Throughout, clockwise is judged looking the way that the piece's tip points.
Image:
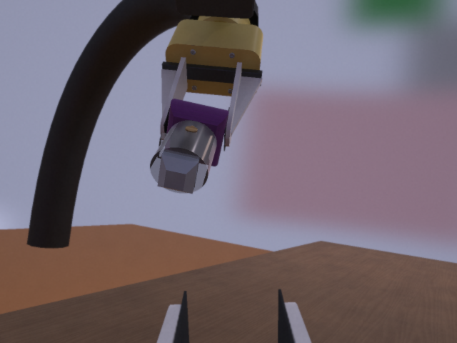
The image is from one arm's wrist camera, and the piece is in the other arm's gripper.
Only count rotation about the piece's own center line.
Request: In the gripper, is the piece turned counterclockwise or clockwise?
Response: Counterclockwise
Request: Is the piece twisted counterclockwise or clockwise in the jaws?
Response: Counterclockwise
